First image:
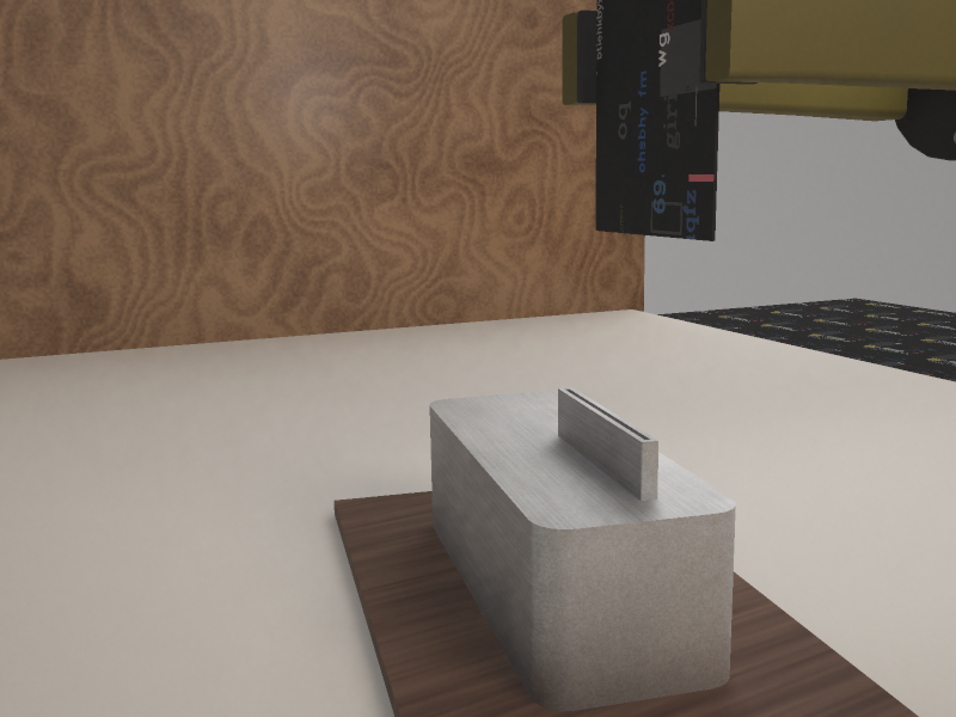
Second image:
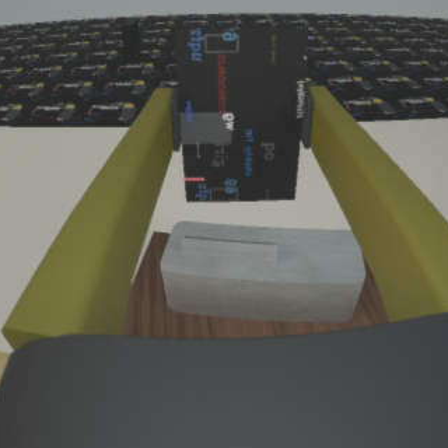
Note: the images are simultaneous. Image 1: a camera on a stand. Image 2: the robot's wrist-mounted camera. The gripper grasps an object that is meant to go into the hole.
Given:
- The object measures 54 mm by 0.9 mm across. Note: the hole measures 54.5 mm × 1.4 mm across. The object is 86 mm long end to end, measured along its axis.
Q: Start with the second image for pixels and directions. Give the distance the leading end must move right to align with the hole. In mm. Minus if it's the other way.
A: -6

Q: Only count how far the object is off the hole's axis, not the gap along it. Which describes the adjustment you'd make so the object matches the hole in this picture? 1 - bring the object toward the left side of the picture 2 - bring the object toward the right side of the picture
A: 1

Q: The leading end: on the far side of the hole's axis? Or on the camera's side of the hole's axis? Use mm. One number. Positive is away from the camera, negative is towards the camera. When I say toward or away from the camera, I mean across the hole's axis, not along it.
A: -16

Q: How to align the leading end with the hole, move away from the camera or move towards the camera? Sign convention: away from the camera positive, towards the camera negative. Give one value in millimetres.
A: +16

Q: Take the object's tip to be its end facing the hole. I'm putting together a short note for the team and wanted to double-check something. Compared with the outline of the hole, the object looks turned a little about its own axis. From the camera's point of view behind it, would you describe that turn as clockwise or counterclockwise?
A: Counterclockwise

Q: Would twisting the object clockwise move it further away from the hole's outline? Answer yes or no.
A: No
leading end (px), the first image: x=649, y=235
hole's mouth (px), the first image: x=602, y=411
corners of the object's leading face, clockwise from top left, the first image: x=597, y=231, x=600, y=230, x=711, y=240, x=708, y=241
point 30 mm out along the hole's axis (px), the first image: x=603, y=292
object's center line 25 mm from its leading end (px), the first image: x=651, y=134
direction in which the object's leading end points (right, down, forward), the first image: [0.02, 0.98, 0.19]
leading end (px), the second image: x=240, y=201
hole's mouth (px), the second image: x=229, y=240
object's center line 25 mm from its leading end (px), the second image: x=241, y=159
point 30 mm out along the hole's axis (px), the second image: x=228, y=201
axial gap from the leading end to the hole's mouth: 43 mm
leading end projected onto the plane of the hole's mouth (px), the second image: x=240, y=260
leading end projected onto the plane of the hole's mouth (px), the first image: x=646, y=400
